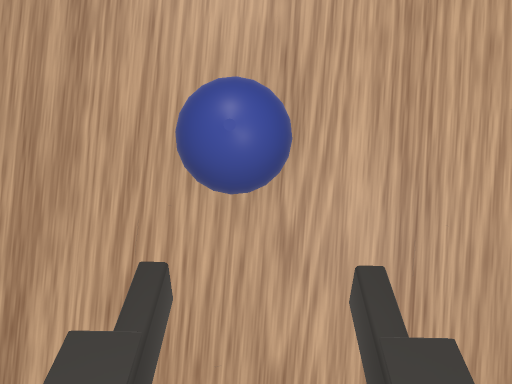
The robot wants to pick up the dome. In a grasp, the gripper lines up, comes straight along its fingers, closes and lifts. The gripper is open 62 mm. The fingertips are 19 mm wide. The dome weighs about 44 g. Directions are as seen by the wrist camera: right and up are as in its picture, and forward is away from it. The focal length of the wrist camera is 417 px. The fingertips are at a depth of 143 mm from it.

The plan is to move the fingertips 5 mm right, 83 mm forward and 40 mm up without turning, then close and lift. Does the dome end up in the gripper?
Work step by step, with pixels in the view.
Open fingertips: (210, 174) and (325, 176)
Their height above the table: 9 mm
Way in: a finger hits the dome at (206, 169).
Answer: No.

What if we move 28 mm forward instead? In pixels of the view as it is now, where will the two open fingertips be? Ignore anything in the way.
(185, 267) and (337, 270)

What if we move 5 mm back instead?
(167, 285) and (355, 289)

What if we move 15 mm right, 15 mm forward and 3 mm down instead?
(218, 280) and (382, 283)

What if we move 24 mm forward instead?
(182, 269) and (338, 272)

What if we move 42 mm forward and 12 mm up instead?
(190, 235) and (330, 237)

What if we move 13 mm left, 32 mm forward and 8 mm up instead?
(154, 246) and (302, 249)

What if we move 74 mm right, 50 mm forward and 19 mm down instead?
(352, 301) and (488, 303)
